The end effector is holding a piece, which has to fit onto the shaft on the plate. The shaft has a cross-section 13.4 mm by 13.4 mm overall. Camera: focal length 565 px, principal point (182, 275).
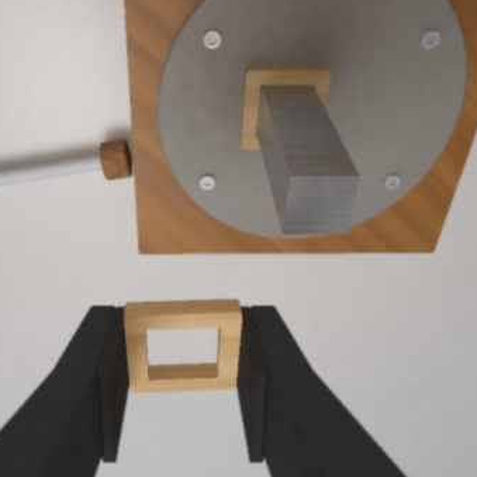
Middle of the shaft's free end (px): (319, 206)
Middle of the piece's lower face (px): (182, 339)
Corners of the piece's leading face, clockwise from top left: (124, 300), (239, 297), (233, 374), (131, 377)
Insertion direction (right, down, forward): [-0.01, -0.63, 0.78]
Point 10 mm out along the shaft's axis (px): (330, 234)
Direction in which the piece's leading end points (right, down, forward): [-0.05, -0.63, 0.78]
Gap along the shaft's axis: 16.9 mm
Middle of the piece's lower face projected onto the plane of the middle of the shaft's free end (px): (181, 285)

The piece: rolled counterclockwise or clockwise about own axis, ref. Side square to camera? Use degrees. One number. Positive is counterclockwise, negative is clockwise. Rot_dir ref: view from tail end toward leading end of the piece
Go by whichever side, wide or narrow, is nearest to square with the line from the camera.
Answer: -2.5

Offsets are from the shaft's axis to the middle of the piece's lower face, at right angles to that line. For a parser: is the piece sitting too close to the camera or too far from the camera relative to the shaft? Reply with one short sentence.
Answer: It is too far from the camera.

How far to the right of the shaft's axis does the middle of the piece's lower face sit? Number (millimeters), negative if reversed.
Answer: -31.1

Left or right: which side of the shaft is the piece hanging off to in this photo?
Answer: left

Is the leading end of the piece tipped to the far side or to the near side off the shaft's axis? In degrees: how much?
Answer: Near side, 0.4 deg

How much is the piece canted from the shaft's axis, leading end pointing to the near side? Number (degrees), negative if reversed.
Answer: 0.4

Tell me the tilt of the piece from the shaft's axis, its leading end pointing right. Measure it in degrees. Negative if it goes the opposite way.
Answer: -2.0
